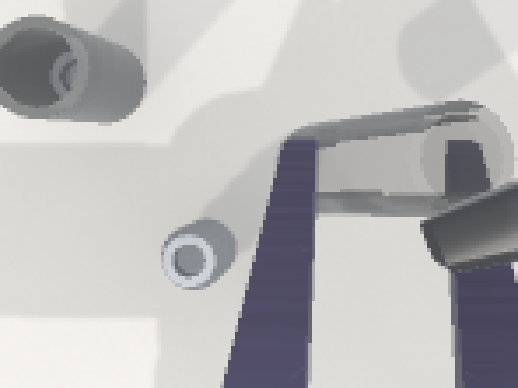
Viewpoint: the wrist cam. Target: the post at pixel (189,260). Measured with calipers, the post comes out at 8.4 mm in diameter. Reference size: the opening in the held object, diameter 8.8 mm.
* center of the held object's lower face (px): (317, 169)
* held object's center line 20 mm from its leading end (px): (373, 165)
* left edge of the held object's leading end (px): (273, 169)
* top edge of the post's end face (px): (189, 234)
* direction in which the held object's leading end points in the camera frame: [-0.36, 0.01, 0.93]
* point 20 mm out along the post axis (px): (168, 274)
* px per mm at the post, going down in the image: 7.9
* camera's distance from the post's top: 19.3 cm
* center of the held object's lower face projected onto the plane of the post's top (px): (317, 169)
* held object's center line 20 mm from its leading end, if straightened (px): (311, 172)
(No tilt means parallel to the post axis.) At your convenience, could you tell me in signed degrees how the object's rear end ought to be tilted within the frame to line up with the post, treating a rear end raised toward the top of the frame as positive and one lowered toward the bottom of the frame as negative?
-2°
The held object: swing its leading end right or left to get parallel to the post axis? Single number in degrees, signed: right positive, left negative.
20
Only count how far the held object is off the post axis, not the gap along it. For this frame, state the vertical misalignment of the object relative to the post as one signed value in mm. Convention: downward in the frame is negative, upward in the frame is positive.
+11.6 mm
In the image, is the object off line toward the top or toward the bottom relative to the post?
Toward the top
